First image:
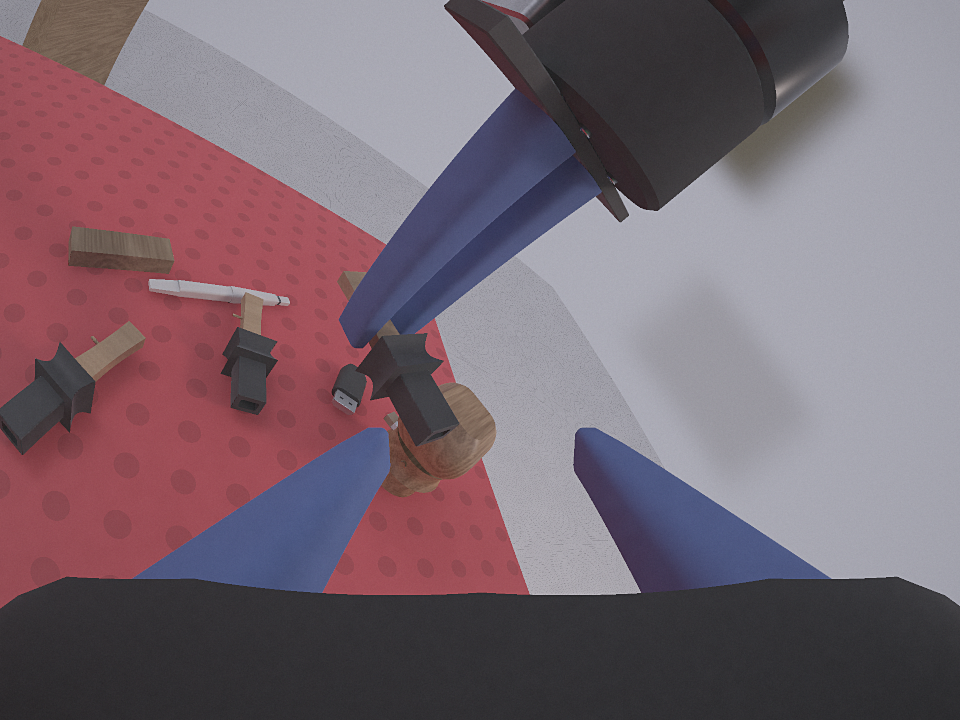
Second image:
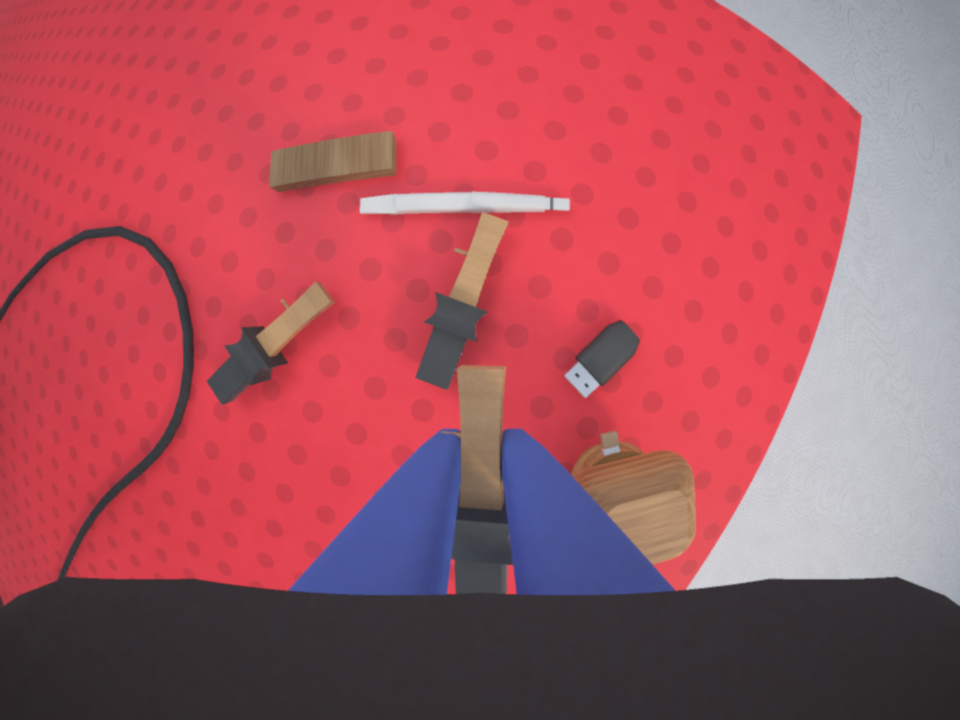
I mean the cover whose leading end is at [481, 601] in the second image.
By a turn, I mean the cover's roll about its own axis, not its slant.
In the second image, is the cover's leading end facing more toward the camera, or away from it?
Away
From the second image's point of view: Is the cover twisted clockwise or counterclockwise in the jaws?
Clockwise
